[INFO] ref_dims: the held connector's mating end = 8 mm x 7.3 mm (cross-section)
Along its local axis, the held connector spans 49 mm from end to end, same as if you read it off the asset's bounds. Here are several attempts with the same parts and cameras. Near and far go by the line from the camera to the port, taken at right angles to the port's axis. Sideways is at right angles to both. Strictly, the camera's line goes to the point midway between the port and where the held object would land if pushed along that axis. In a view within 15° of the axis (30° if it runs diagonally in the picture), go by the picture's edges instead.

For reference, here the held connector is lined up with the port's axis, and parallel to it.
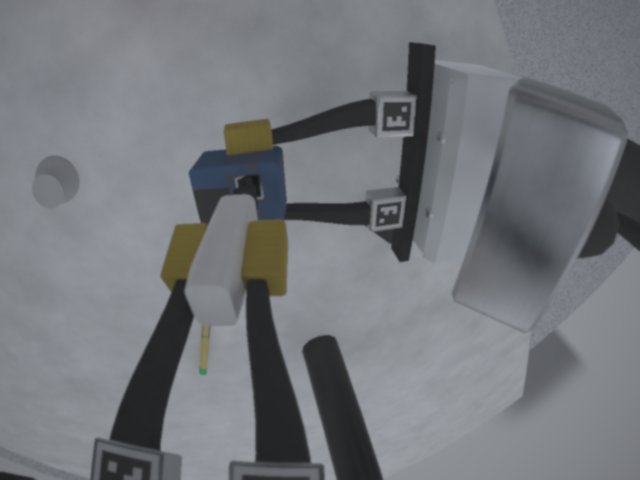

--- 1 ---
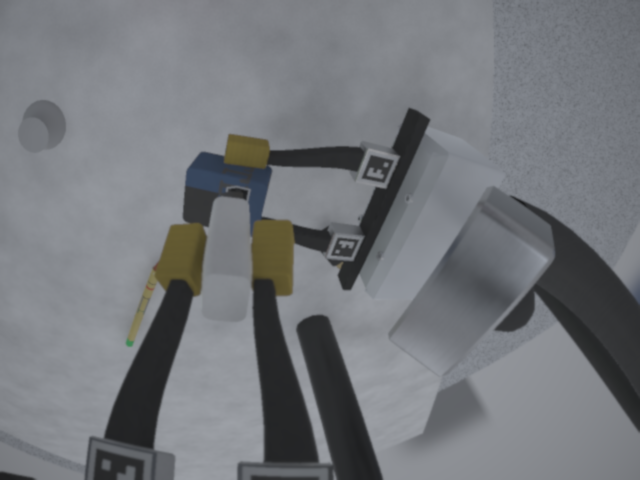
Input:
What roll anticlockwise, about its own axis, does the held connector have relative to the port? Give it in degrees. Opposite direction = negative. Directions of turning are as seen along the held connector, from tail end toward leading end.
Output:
2
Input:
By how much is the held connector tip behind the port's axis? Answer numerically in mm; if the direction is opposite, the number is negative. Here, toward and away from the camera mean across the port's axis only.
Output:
-7
